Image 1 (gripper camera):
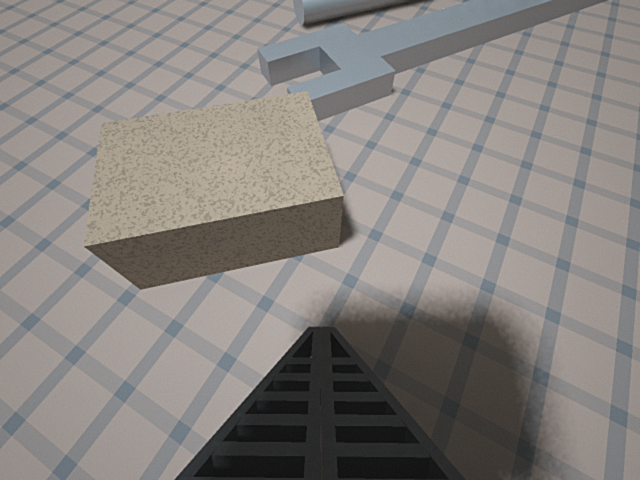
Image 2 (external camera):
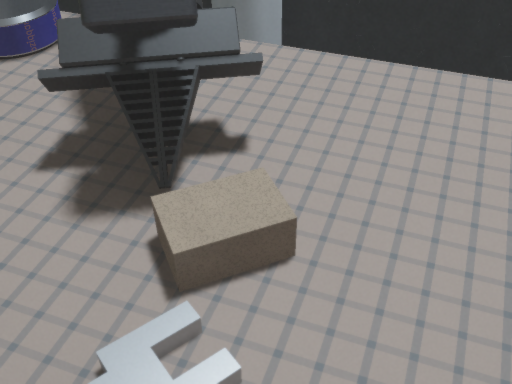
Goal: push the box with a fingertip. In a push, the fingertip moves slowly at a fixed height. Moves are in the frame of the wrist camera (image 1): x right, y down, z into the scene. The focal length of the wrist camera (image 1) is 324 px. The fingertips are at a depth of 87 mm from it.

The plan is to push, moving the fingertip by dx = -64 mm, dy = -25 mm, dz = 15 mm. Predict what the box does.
It slides, and turns clockwise by about 20° (seen from above).

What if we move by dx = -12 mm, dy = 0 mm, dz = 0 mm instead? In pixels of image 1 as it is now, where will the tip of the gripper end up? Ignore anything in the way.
(275, 336)
